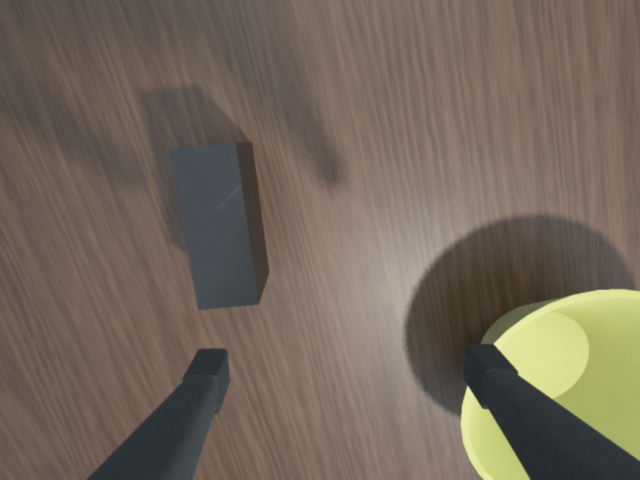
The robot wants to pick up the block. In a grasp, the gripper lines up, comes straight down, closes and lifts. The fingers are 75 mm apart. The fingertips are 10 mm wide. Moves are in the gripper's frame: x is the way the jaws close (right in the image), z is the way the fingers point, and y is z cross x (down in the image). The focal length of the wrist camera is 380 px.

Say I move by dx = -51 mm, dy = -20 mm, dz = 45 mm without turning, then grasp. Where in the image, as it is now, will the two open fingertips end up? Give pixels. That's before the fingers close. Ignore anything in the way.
(125, 263) and (305, 261)

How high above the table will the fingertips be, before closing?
48 mm

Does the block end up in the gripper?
No
